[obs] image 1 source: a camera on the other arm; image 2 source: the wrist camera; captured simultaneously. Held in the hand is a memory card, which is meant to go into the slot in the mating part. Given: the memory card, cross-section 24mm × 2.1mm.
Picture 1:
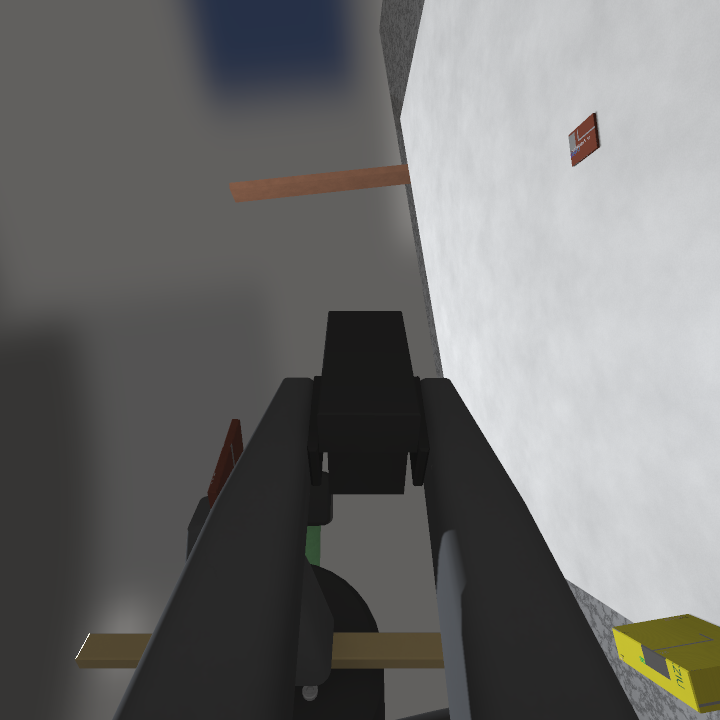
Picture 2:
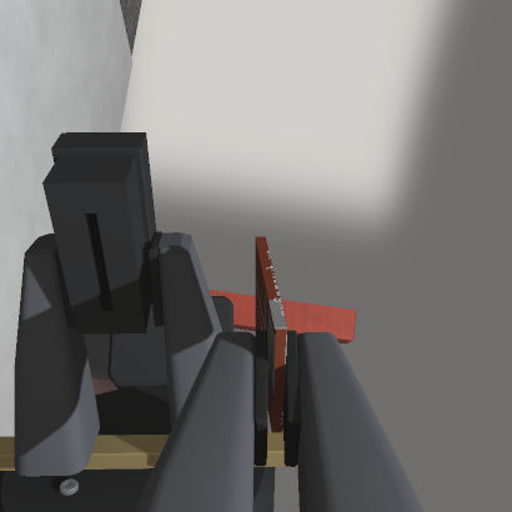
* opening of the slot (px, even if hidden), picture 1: [365, 433]
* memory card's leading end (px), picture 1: [224, 452]
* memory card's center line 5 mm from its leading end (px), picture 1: [227, 465]
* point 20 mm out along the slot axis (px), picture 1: [363, 487]
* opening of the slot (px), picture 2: [99, 265]
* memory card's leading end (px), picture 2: [259, 286]
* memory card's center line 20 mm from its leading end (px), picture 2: [270, 342]
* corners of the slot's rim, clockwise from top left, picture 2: [83, 213], [96, 213], [113, 311], [101, 311]
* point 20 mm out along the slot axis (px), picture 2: [80, 322]
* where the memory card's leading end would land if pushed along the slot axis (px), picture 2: [259, 279]
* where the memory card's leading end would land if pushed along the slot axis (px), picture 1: [223, 444]

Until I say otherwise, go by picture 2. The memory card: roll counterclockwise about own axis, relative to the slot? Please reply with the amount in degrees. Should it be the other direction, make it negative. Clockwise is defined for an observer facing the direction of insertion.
1

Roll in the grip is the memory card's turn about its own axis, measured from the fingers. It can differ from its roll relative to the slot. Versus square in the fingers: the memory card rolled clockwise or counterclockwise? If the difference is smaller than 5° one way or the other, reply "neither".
neither

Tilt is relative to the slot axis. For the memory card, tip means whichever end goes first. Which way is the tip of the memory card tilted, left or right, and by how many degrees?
Left, 3 degrees

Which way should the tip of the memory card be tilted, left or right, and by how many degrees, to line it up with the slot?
Right, 3 degrees

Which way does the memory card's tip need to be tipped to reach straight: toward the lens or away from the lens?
Toward the lens, by 3°.

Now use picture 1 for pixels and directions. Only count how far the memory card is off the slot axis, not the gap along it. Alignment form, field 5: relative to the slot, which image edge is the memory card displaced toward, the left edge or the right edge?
Left edge

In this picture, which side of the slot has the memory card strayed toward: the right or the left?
It has strayed toward the left.
